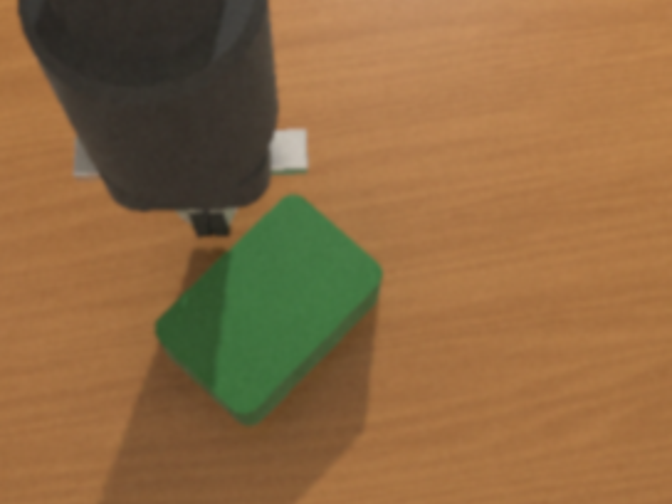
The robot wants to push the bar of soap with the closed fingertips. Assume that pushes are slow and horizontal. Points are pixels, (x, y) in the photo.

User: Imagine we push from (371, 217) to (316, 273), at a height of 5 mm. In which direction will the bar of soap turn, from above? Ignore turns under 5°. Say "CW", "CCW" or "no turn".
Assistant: no turn
